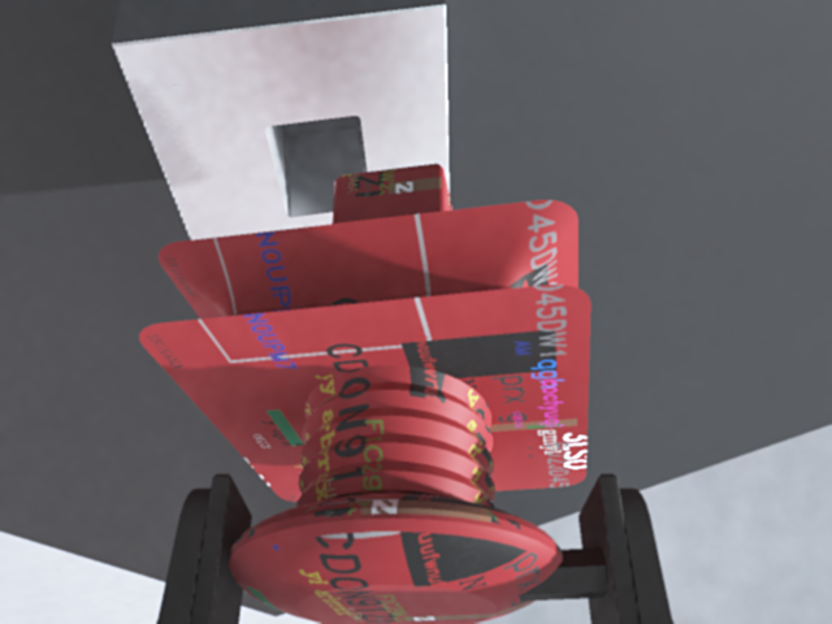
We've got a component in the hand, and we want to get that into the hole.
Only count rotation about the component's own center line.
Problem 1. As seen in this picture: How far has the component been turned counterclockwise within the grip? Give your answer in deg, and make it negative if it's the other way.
10
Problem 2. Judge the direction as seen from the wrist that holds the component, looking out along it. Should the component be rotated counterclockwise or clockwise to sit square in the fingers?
clockwise
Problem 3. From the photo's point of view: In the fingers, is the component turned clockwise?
no
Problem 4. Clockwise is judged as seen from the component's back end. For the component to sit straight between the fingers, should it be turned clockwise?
yes
